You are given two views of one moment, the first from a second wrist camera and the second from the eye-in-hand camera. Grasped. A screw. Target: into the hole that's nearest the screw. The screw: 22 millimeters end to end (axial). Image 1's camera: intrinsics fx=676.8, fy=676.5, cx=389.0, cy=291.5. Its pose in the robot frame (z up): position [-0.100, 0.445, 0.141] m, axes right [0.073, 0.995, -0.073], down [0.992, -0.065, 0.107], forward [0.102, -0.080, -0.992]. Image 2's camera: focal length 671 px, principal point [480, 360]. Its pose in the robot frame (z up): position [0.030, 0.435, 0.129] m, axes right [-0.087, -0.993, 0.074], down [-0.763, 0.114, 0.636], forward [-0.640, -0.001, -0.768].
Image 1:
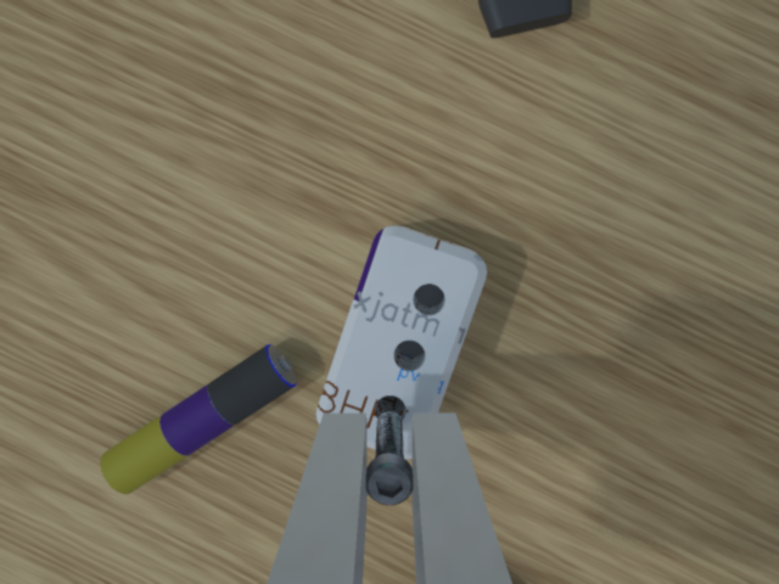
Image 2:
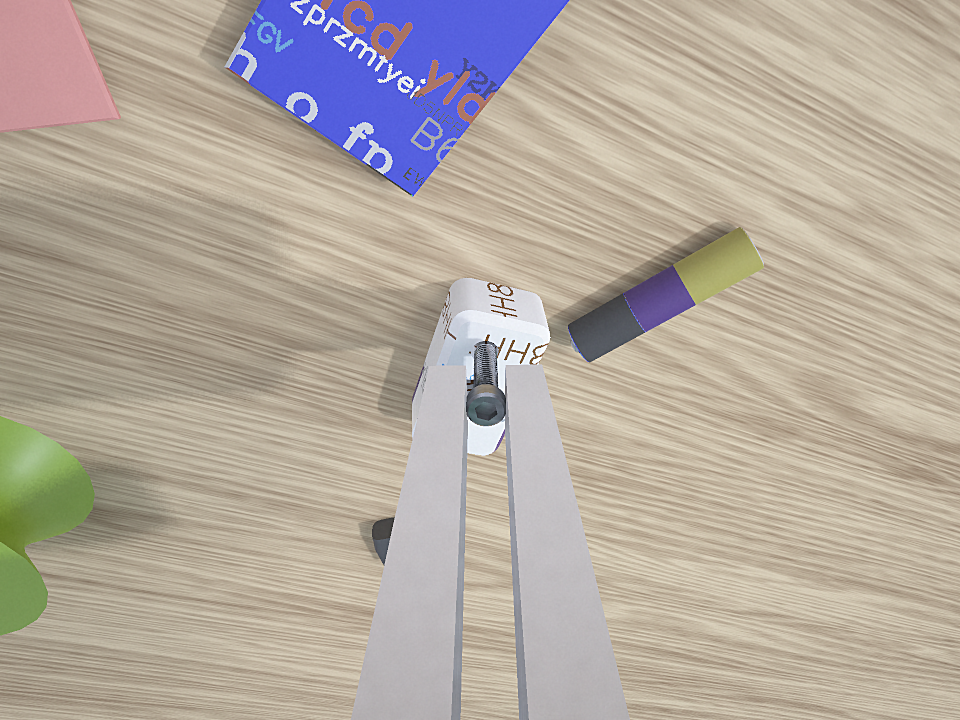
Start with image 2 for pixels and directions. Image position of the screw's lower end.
[485, 353]

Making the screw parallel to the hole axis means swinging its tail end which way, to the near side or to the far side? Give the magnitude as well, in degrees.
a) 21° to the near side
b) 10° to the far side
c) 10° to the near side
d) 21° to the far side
b

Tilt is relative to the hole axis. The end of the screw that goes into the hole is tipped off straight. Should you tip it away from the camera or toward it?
toward

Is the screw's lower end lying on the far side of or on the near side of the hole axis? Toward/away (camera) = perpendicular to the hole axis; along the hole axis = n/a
near side

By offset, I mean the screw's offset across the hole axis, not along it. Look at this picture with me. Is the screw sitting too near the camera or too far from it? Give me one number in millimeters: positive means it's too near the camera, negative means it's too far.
+1.7 mm

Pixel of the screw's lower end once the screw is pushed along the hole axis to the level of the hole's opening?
[484, 345]

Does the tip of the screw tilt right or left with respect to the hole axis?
right

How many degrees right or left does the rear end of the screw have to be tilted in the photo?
3° right.

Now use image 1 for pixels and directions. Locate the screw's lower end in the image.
[389, 422]

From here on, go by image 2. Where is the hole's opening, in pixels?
[484, 351]

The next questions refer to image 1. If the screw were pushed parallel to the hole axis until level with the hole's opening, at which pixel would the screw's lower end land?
[390, 419]

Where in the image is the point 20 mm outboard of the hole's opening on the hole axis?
[381, 444]

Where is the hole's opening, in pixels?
[390, 410]

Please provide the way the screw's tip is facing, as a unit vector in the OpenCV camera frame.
[0.00, -0.27, 0.96]

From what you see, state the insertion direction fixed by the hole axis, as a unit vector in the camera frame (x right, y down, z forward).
[0.07, -0.11, 0.99]

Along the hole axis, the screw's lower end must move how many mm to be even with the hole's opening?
2.5 mm

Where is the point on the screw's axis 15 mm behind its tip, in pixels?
[389, 463]

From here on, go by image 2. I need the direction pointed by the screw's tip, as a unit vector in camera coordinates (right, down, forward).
[0.00, -0.51, 0.86]

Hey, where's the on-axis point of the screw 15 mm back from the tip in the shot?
[485, 390]
